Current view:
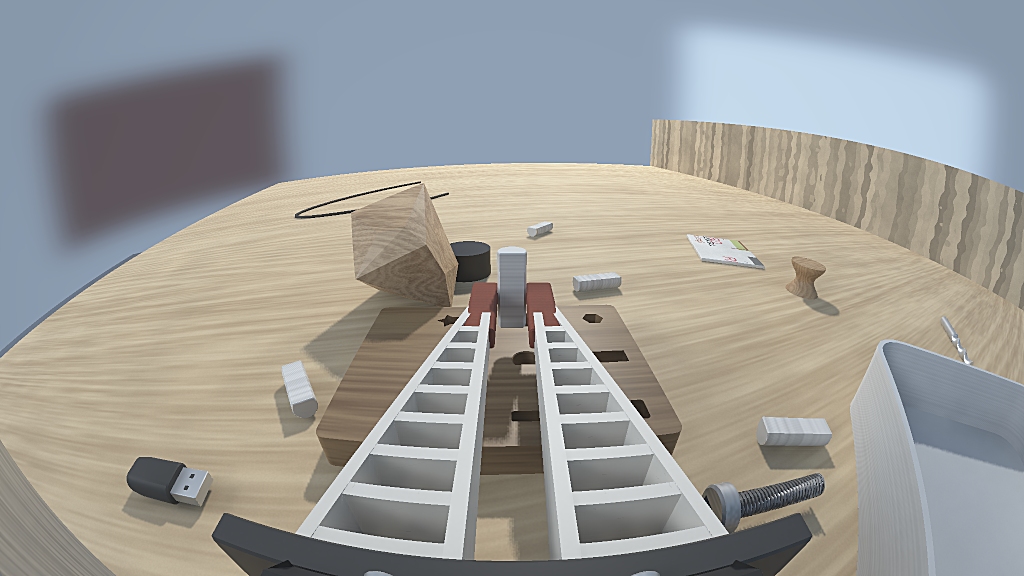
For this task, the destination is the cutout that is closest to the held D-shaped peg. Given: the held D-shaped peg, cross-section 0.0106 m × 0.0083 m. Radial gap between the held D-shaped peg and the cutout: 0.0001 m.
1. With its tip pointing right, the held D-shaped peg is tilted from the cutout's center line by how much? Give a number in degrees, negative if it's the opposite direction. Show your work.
Tip at (512, 324)
20 mm back along its center line: (512, 276)
If it were straight, that would be at (512, 276)
The difference has a component of 0.1 px left
At about 2.74 px/mm, that's 0.1 / 2.74 = 0.0 mm
Its top leans asin(0.0 / 20) = 0° that way
Answer: 0
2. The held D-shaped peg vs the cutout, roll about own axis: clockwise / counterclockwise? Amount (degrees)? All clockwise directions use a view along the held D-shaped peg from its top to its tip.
Clockwise, 2 deg
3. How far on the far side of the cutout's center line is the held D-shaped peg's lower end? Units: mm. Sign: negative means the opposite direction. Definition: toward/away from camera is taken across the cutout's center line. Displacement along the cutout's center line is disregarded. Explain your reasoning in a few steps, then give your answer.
Tip at (512, 324), cutout at (526, 359)
Gap along the axis ≈ 10.3 mm
Pushed straight in, it lands at (511, 346)
Its miss has a component of 12.3 px farther from the camera
Scale that way ≈ 1.41 px/mm
Offset = 12.3 / 1.41 = 8.7 mm
Answer: 8.7
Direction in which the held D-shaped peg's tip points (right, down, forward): [0.00, 0.92, 0.40]
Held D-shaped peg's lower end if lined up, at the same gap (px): (527, 336)
